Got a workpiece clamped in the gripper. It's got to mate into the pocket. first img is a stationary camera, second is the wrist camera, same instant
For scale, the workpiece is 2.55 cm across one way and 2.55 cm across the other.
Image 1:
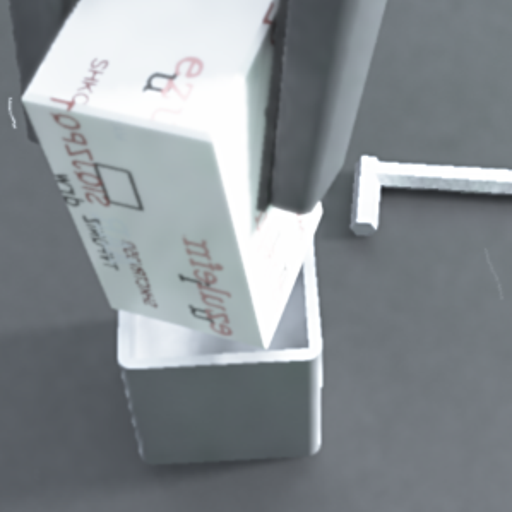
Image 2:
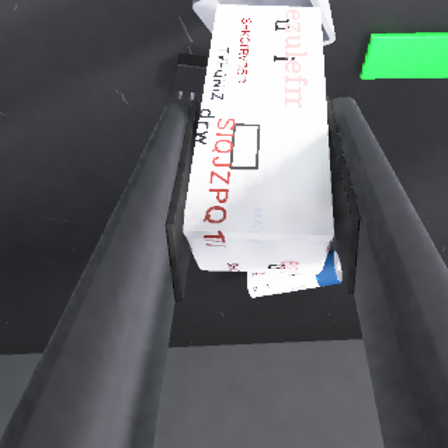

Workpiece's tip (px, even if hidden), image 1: [218, 262]
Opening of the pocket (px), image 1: [217, 279]
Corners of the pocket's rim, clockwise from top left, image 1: [131, 215], [299, 206], [310, 349], [129, 359]
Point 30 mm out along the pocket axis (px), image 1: [205, 158]
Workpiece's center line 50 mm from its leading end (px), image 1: [158, 47]
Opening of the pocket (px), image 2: [267, 23]
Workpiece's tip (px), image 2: [268, 34]
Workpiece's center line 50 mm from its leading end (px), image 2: [259, 247]
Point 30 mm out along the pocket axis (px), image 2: [271, 121]
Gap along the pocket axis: 4.4 mm
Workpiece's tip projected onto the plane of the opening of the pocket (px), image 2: [268, 23]
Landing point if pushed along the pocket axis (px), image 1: [220, 278]
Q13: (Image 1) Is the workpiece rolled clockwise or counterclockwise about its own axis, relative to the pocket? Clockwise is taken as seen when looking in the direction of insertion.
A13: Clockwise
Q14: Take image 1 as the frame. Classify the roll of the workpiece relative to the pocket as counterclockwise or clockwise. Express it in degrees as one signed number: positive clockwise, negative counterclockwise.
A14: 23
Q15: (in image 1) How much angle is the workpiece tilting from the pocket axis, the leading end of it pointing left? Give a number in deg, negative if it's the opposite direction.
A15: -6
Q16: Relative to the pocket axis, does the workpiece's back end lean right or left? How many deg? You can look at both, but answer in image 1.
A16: Left, 6 deg
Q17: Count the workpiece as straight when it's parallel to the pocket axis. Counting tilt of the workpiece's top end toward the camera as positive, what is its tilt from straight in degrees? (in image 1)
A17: 2°
